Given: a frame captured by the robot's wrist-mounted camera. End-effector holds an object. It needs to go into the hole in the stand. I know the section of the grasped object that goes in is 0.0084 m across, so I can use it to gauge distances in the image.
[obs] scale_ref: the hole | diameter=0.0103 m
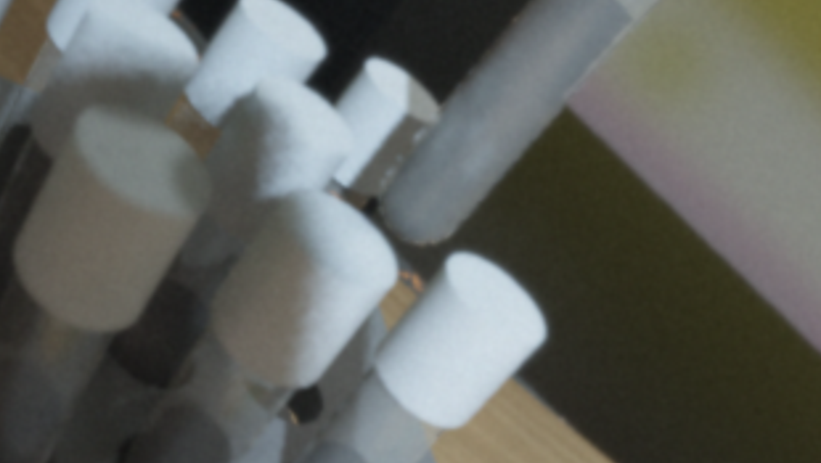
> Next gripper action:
It's lined up and straight, so push it straight in.
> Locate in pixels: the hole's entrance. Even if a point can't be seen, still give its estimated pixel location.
(282,385)
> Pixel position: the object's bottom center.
(398,230)
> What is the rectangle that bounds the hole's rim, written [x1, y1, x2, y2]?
[240, 348, 322, 424]
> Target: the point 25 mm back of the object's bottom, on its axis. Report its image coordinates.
(567,30)
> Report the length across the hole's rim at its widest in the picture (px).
97 px
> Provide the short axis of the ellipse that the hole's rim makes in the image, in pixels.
57 px
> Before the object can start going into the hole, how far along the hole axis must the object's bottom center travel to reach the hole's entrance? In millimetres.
23 mm
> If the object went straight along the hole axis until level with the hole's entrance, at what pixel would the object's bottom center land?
(278,384)
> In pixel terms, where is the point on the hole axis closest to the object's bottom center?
(402,231)
